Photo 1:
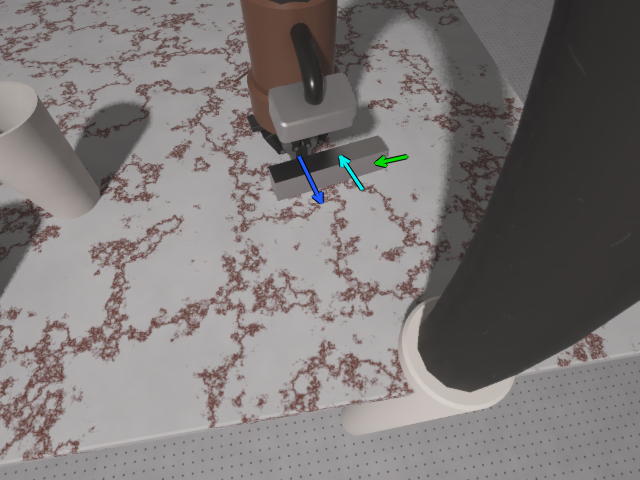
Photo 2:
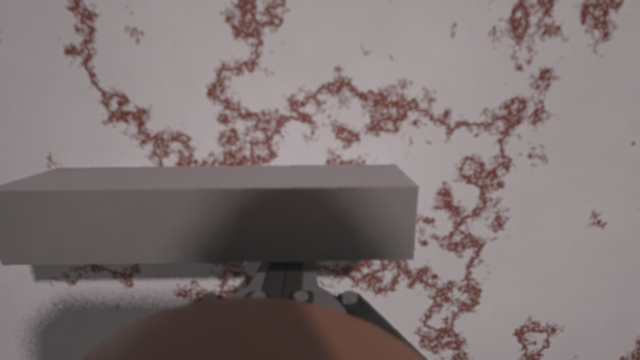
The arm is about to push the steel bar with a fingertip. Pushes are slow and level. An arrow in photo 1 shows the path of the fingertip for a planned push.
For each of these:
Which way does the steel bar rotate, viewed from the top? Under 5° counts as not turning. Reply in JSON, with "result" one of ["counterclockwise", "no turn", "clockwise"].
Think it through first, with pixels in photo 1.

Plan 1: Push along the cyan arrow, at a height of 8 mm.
Center of mass: (328, 167)
Path: (361, 188) to (340, 157)
Looking along the push, its line passes 22 mm right of the center of mass.
Pushing on the right turns it counterclockwise.
Answer: {"result": "counterclockwise"}
